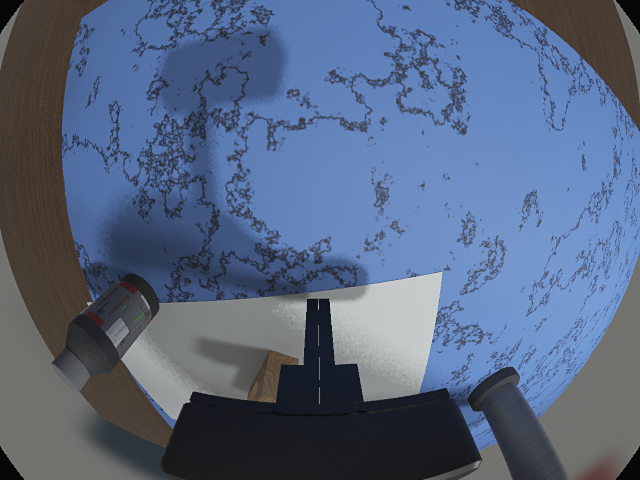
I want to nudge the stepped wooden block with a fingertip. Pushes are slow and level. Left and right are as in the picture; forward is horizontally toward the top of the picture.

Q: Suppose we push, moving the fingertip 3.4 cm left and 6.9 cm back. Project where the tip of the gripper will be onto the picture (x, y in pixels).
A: (280, 365)

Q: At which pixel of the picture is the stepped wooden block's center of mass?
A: (272, 384)

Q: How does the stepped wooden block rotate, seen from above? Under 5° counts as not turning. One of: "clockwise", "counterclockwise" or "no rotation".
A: no rotation
